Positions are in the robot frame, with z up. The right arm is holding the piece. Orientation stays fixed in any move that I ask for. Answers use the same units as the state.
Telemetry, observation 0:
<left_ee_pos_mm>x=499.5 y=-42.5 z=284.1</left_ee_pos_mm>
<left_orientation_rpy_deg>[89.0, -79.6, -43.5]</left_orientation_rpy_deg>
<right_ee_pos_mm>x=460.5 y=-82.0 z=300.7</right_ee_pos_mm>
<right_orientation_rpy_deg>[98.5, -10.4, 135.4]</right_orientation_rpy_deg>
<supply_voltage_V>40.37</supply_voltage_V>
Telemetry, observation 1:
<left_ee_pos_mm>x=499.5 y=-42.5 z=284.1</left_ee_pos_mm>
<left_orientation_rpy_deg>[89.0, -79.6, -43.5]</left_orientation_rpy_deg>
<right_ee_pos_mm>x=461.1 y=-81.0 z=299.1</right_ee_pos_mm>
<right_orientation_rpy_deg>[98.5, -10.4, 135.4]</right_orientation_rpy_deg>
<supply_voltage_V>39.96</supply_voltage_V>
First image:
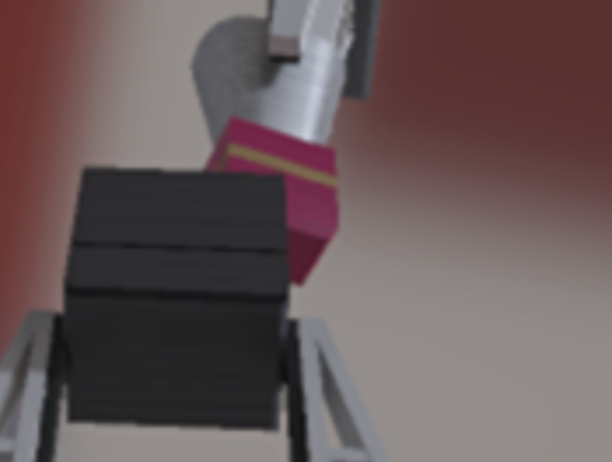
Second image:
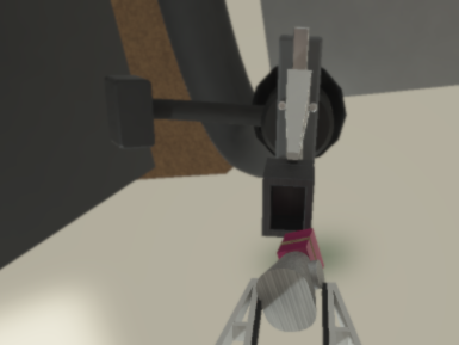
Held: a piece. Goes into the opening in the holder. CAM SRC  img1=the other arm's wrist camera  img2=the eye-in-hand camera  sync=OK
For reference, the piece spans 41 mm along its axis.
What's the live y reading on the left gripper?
-42.5
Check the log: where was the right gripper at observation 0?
x=460.5 y=-82.0 z=300.7
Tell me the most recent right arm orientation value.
[98.5, -10.4, 135.4]
